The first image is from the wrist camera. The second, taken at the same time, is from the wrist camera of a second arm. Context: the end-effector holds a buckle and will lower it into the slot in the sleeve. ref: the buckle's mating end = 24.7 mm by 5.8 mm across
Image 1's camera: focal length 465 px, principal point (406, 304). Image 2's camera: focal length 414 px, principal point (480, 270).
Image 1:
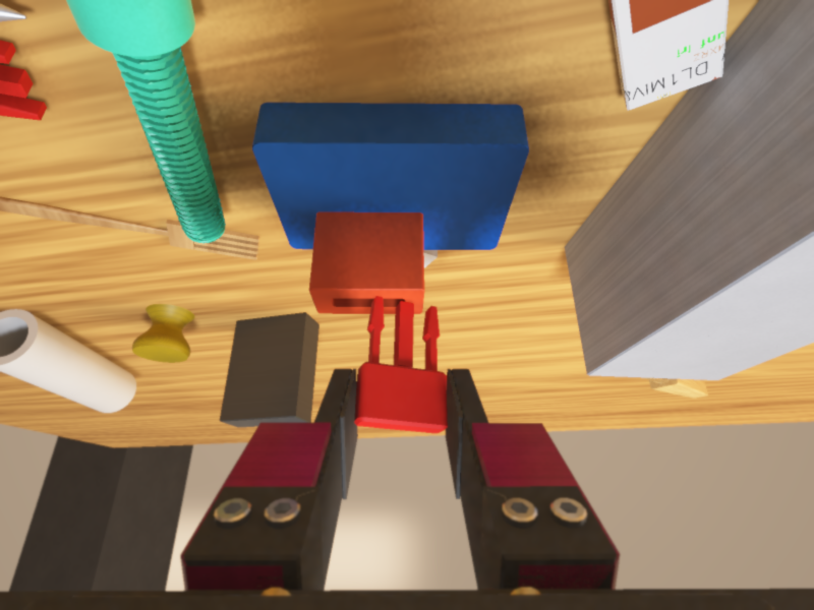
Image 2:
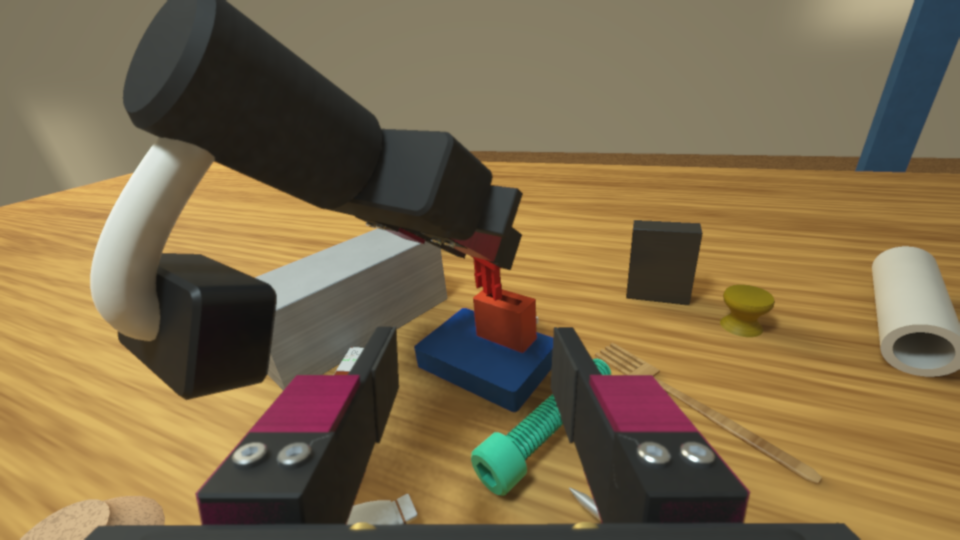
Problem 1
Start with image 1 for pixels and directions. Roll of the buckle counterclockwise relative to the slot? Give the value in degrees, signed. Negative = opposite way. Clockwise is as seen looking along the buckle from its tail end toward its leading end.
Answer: -18.3

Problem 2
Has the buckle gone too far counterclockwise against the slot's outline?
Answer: No

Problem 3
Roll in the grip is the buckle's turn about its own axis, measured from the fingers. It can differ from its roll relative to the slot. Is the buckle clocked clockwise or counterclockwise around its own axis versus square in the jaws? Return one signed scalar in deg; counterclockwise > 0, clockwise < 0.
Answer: -18.3

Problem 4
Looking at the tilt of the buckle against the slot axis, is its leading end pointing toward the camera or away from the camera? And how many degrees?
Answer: Away, 1.3°

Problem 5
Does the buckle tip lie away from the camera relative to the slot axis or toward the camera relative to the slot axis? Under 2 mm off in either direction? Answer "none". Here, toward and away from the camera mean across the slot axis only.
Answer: none

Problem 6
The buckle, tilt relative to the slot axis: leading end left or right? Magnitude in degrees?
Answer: Right, 1.5°

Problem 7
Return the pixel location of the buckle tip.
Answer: (404, 304)

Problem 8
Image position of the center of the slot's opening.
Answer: (368, 302)

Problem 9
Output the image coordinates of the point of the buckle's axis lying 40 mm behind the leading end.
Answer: (401, 420)

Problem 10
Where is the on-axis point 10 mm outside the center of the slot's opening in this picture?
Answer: (367, 329)

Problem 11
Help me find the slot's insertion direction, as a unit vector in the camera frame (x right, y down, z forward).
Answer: [0.00, -0.90, 0.44]

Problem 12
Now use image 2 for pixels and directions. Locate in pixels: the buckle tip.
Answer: (488, 292)

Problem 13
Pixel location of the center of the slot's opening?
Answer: (503, 298)

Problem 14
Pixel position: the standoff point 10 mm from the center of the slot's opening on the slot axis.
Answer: (503, 285)

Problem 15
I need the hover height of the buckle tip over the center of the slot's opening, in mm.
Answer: 0.5 mm

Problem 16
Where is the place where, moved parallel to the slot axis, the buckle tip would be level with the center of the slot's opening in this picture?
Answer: (488, 293)

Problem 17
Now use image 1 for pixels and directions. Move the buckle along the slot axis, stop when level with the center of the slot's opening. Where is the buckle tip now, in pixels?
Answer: (404, 303)

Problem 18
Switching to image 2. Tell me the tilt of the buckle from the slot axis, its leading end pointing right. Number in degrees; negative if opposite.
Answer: -0.4
